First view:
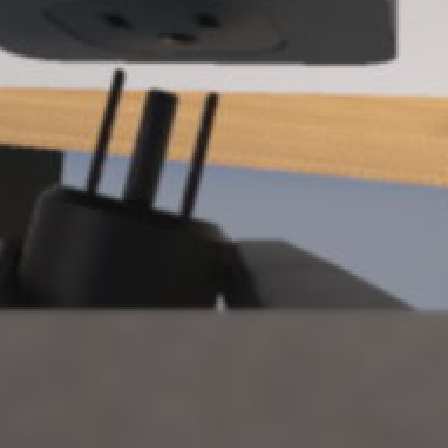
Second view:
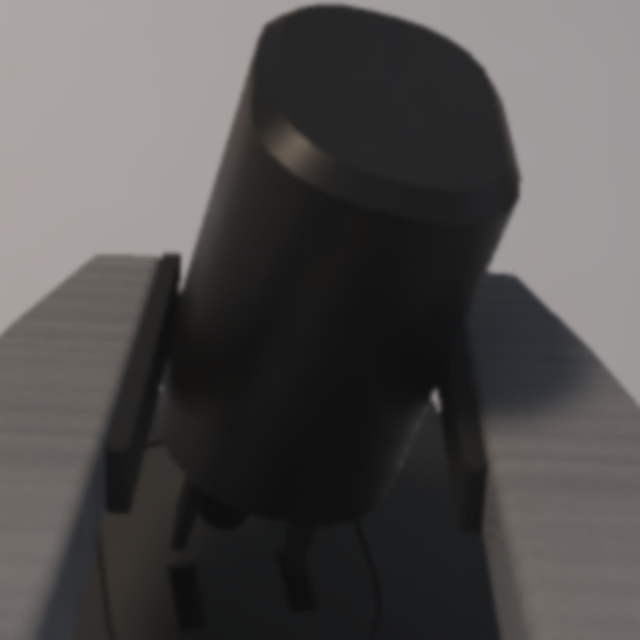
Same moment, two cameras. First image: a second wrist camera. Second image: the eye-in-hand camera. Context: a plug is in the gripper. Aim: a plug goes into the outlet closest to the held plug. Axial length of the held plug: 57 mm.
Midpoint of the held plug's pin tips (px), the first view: (165,87)
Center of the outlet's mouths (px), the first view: (168,29)
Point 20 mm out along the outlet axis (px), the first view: (160,173)
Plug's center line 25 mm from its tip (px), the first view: (122,268)
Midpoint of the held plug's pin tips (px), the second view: (238,503)
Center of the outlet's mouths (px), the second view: (234,547)
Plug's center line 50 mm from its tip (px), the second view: (368,147)
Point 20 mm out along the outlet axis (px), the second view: (247,428)
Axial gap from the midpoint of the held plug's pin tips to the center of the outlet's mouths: 8 mm
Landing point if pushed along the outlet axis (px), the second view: (233,550)
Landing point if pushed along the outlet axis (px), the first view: (168,29)
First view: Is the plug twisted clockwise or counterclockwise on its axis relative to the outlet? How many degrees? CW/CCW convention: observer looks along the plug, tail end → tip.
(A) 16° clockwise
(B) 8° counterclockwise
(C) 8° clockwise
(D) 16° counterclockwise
A
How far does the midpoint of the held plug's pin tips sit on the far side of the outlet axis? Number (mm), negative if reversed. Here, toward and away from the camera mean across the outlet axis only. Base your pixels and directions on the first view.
0
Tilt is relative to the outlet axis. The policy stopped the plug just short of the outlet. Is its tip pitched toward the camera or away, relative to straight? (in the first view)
Its tip is pitched toward the camera.
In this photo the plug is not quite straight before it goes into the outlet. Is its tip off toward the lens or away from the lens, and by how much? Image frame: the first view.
Toward the lens, 3°
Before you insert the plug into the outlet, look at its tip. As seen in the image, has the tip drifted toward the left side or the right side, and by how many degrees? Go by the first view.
The right side, 10 degrees
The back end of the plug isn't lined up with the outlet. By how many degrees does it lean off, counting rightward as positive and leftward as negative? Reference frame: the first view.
-10°
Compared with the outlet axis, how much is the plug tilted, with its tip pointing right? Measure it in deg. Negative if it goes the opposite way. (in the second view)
-10
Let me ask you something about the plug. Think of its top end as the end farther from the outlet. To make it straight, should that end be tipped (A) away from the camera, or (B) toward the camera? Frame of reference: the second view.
B
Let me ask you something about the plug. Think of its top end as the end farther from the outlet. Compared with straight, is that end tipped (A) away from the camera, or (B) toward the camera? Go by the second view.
A
